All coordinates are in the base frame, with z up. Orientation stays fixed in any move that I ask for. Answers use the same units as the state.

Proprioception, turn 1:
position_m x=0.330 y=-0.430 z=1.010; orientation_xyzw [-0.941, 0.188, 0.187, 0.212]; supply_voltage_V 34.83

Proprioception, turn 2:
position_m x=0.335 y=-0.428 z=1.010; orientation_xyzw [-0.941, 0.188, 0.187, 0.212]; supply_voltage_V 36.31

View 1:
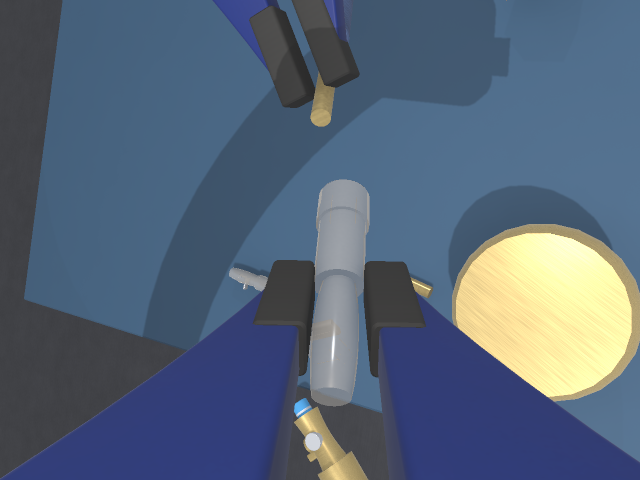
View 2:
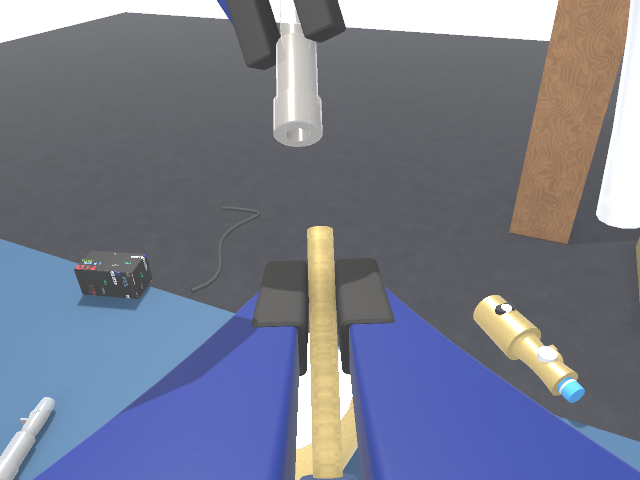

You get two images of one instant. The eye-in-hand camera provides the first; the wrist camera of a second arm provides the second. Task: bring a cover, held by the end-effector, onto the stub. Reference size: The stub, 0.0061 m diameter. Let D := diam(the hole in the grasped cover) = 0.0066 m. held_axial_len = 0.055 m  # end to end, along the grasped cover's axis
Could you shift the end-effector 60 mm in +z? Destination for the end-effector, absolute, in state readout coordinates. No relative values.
x=0.335 y=-0.428 z=1.070
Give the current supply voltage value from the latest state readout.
36.31 V
